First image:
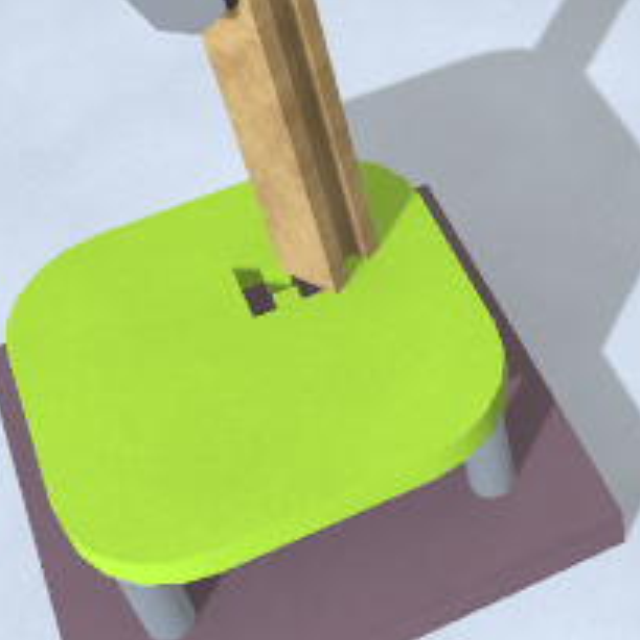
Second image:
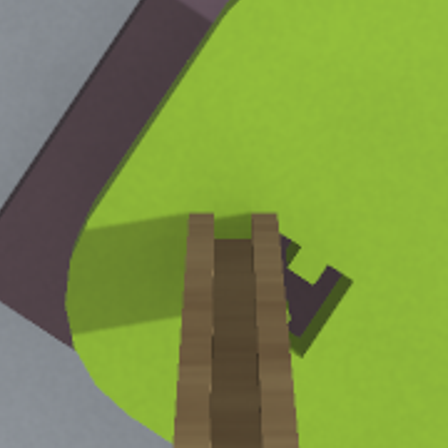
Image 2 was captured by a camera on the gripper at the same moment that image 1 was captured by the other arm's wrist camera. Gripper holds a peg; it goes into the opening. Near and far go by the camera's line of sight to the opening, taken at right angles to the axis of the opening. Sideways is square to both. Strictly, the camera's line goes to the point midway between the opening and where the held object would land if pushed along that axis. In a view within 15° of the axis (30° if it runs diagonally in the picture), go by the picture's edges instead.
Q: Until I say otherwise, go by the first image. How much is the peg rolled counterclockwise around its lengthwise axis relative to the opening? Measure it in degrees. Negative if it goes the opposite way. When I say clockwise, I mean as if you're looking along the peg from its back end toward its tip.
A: +34

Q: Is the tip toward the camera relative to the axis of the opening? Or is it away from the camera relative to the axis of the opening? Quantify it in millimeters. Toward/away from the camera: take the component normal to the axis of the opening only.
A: away, 0.5 mm
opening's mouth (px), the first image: (278, 278)
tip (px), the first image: (330, 258)
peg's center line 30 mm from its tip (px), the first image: (268, 52)
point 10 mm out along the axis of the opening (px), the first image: (257, 216)
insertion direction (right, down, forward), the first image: [0.04, 0.67, 0.74]
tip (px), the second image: (233, 257)
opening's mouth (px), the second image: (288, 294)
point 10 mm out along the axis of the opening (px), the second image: (293, 347)
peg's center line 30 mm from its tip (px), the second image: (235, 437)
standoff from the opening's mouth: 0.2 mm
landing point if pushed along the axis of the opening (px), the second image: (233, 256)
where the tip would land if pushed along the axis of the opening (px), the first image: (330, 259)

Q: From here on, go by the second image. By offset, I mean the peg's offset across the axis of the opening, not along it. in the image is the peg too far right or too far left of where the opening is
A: too far left

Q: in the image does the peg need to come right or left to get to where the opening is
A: right

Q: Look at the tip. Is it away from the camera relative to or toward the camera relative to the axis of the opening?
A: toward

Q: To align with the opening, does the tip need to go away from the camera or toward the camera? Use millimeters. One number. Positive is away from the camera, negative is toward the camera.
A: +3.7
